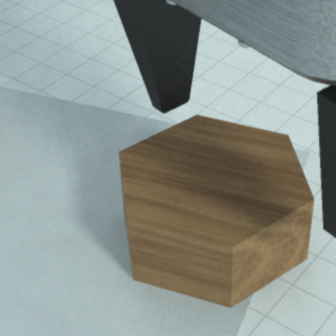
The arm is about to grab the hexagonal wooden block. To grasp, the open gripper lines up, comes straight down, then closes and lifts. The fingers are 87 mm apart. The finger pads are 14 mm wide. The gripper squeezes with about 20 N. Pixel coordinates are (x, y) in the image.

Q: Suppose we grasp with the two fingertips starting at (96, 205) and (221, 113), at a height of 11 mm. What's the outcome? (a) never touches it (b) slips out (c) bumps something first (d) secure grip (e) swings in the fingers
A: b
